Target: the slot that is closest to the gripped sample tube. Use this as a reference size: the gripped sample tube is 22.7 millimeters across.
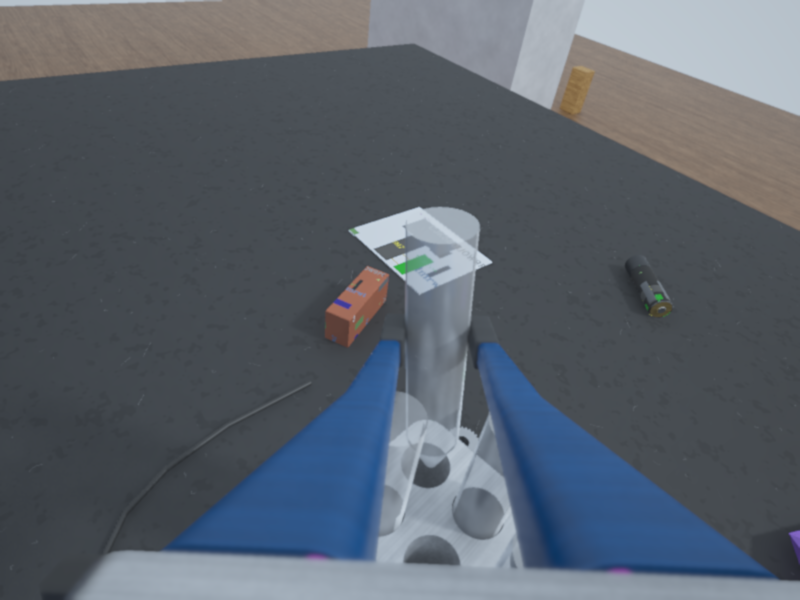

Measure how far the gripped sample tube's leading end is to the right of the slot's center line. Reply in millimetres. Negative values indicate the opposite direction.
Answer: 2.0
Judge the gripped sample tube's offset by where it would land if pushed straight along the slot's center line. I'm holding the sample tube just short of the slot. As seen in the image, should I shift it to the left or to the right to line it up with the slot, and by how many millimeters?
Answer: To the left, 2.0 mm
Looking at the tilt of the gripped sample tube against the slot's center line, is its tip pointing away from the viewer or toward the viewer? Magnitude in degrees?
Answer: Toward, 1°
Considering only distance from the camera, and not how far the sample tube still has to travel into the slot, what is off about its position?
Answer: It is too close to the camera
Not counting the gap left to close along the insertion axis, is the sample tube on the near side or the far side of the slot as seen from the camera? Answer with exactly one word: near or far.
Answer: near
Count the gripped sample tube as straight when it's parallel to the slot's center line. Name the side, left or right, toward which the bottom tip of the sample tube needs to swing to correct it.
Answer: left
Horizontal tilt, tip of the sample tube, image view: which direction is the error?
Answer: Right
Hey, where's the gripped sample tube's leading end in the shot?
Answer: (430, 462)
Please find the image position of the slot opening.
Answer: (425, 464)
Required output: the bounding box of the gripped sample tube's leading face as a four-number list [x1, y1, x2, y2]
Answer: [424, 456, 437, 467]
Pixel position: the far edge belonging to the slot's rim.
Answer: (431, 443)
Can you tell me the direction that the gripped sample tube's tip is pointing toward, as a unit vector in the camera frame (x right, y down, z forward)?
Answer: [0.01, 0.79, 0.61]
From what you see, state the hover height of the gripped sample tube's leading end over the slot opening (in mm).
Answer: 8.1 mm
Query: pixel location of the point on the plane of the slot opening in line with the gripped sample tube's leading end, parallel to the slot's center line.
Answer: (428, 471)
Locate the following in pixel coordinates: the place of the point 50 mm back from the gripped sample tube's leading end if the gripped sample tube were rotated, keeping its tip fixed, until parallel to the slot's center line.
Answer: (451, 394)
